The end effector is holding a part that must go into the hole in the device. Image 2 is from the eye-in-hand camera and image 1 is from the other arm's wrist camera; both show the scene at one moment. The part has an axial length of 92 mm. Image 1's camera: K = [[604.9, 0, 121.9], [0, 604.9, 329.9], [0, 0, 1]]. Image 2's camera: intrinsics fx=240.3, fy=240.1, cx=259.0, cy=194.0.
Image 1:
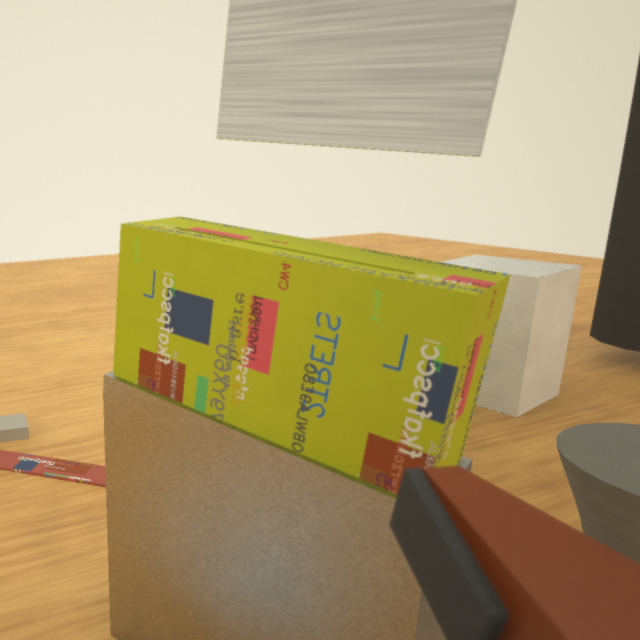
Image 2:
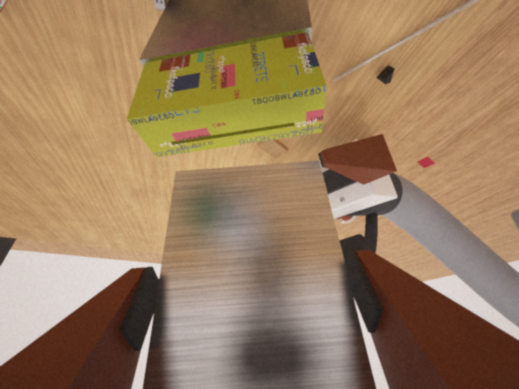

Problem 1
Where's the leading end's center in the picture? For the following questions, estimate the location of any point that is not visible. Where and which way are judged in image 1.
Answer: [327, 146]
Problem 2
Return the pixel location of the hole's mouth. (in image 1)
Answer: [278, 247]
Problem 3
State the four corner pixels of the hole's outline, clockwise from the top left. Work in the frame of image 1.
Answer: [173, 228], [178, 227], [414, 272], [410, 274]
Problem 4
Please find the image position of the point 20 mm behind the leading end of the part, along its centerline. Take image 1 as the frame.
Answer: [341, 54]
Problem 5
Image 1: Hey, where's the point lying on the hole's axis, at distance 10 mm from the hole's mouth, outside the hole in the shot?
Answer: [283, 208]
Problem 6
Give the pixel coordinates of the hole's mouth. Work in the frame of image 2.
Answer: [231, 134]
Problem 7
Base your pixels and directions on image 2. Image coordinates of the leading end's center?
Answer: [247, 166]
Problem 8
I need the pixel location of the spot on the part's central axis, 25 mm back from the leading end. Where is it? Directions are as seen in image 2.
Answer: [249, 214]
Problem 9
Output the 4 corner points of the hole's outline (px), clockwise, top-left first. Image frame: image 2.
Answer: [171, 141], [293, 122], [293, 126], [173, 144]
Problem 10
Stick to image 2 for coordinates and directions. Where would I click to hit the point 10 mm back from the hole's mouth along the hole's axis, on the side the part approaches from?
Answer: [231, 147]
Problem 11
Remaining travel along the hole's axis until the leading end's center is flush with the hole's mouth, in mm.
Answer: 25.5 mm
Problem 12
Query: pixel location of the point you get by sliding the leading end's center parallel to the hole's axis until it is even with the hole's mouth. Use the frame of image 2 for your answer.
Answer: [245, 128]
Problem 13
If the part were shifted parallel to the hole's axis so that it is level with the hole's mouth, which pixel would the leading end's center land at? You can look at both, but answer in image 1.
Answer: [310, 252]
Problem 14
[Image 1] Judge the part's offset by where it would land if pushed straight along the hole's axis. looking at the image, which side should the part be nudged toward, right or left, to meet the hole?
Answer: left
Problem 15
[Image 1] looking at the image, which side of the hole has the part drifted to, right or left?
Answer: right
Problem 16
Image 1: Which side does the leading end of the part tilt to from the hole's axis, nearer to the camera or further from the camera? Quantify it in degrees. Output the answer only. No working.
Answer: 0 degrees
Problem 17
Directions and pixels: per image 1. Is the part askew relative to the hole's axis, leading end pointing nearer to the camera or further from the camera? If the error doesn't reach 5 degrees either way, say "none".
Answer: none
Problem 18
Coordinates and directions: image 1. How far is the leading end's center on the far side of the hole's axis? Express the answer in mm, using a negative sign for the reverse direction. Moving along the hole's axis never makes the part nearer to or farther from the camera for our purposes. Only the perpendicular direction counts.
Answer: -1.6
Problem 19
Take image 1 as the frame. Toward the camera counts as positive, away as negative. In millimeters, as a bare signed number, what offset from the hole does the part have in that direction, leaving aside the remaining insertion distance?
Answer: 1.6
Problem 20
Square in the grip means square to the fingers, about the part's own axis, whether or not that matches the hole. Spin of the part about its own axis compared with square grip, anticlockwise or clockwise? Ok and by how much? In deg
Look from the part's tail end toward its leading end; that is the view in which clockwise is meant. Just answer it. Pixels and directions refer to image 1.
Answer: 0 degrees
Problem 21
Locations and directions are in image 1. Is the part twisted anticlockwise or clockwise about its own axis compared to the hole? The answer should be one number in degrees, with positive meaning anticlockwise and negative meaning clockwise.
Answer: -6
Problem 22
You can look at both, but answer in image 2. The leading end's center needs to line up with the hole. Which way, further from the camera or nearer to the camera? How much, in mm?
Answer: 3.7 mm further
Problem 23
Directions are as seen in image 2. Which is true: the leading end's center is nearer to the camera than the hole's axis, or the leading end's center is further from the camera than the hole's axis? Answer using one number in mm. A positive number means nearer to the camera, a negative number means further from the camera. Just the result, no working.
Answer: 3.7
